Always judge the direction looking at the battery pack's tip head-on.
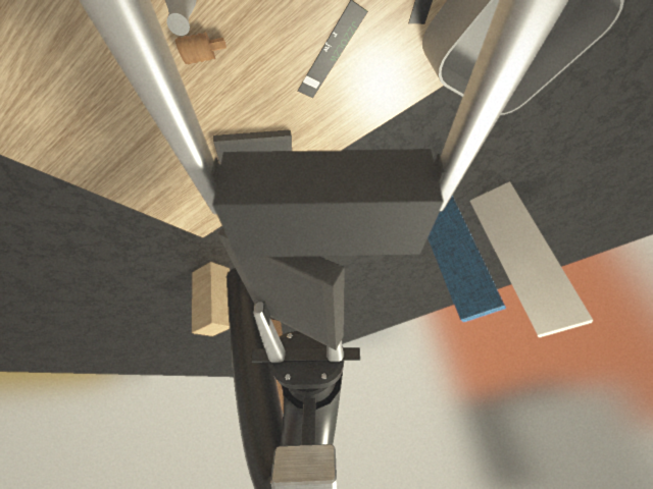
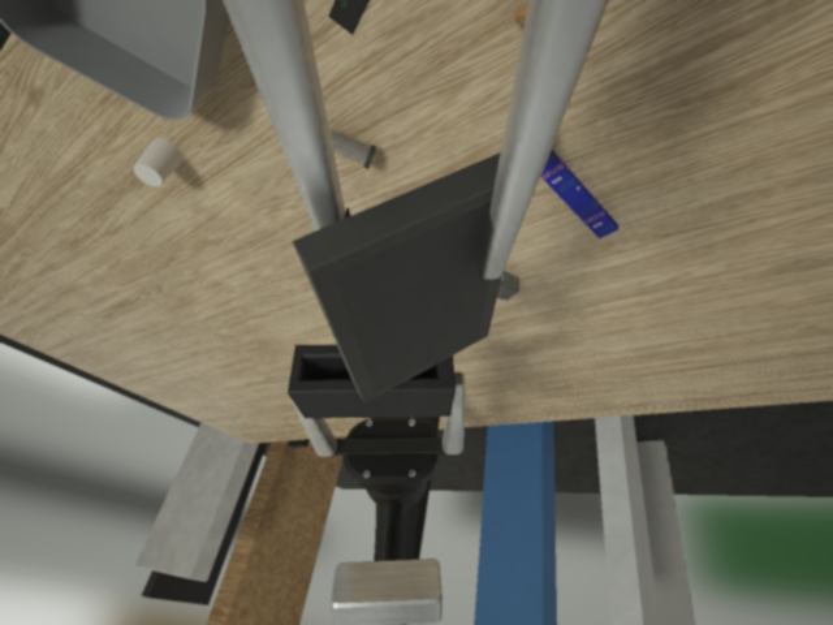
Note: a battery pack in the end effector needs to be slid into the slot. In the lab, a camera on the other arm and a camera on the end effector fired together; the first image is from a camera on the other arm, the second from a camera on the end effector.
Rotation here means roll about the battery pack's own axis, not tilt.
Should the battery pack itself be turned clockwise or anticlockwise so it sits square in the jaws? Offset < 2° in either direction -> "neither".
Anticlockwise
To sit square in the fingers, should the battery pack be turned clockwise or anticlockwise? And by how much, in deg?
Anticlockwise, 29°
